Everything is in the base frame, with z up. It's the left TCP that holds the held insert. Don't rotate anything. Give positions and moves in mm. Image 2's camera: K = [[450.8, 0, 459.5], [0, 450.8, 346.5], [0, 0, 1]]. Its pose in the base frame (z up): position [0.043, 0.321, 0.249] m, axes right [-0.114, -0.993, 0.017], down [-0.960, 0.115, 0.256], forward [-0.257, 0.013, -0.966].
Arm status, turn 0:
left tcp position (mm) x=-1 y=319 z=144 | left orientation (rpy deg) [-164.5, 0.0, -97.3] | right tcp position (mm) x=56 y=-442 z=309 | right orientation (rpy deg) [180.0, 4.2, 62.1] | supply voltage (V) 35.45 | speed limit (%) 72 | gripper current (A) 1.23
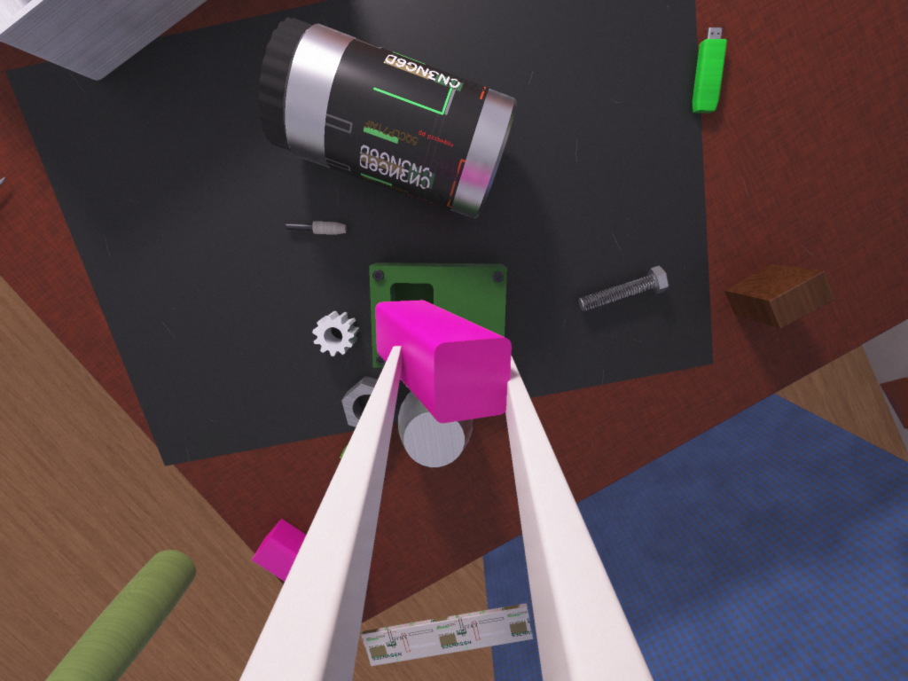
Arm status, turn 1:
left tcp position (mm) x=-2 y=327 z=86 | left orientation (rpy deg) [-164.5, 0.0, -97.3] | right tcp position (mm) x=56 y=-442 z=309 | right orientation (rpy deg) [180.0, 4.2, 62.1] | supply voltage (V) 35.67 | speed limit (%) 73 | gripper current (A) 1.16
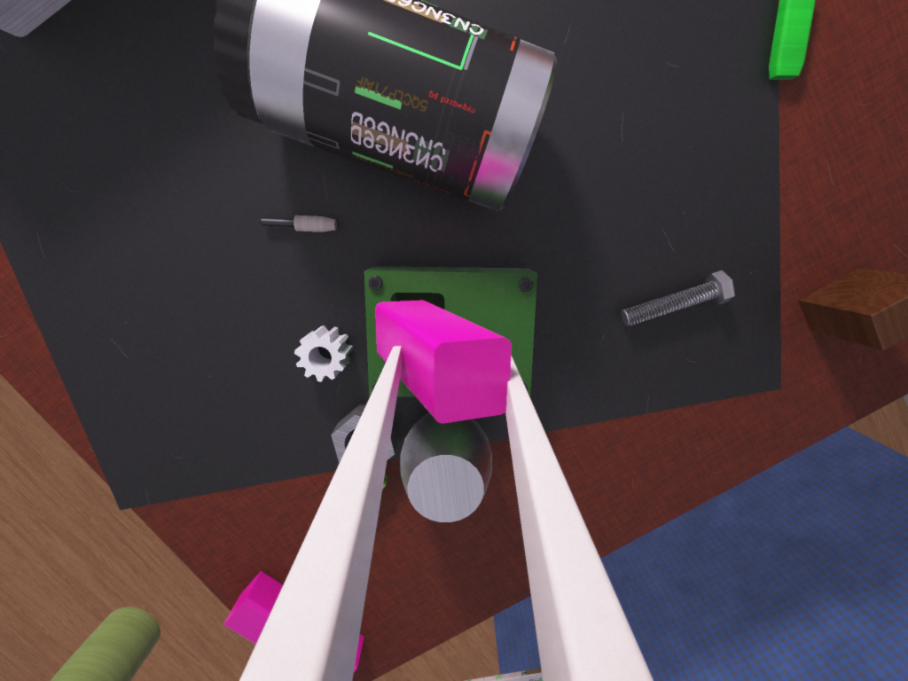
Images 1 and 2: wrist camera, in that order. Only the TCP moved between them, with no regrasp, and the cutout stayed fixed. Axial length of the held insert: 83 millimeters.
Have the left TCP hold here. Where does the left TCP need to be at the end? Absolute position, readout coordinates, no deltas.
x=-2 y=327 z=86
